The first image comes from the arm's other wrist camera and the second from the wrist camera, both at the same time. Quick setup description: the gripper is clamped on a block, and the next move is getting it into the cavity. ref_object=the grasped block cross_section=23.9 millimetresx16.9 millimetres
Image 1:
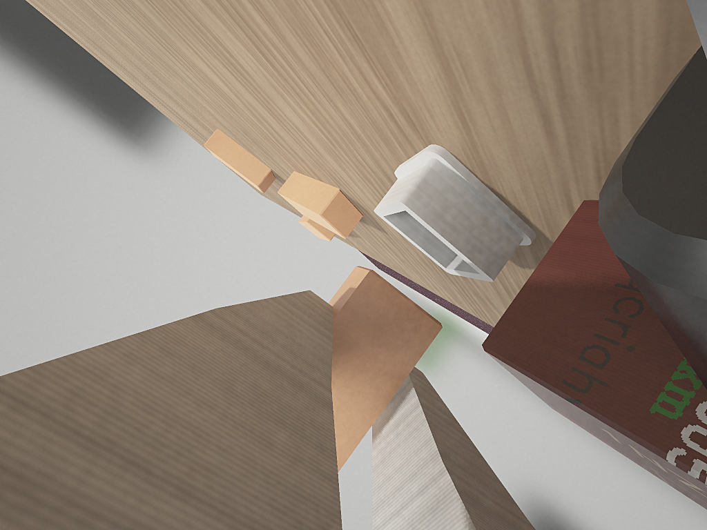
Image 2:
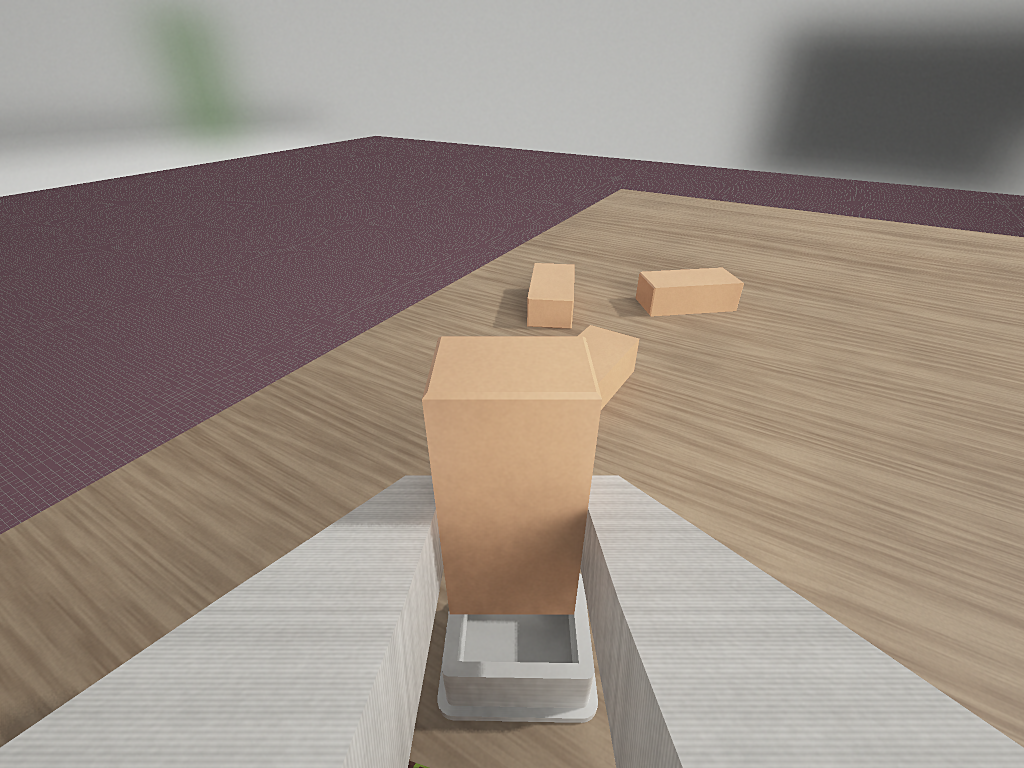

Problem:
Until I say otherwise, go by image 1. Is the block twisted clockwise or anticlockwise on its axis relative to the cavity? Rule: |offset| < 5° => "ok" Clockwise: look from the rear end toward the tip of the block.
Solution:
ok
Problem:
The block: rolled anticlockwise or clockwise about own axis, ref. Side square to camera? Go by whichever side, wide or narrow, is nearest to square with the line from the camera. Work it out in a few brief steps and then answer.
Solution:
Across its tip, its midline runs from (365, 267) to (428, 316)
Square to the camera, that would run from (364, 268) to (432, 318)
So it's rolled about 19° clockwise
Answer: clockwise
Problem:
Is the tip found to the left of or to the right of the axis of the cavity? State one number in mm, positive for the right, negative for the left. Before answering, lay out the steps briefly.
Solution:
Tip at (397, 292), cavity at (428, 243)
Gap along the axis ≈ 15.8 mm
Pushed straight in, it lands at (432, 246)
Its miss has a component of 4.9 px to the right
Scale that way ≈ 3.71 px/mm
Offset = 4.9 / 3.71 = 1.3 mm
Answer: +1.3
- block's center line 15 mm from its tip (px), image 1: (364, 337)
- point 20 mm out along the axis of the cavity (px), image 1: (384, 302)
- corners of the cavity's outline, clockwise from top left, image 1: (383, 216), (405, 210), (480, 274), (445, 268)
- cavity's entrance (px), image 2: (518, 619)
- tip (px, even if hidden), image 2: (511, 577)
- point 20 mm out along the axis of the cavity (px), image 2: (518, 564)
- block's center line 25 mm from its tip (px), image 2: (511, 491)
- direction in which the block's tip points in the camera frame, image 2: [0.00, 0.83, 0.56]
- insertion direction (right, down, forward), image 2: [0.00, 0.83, 0.56]
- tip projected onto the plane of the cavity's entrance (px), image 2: (511, 619)
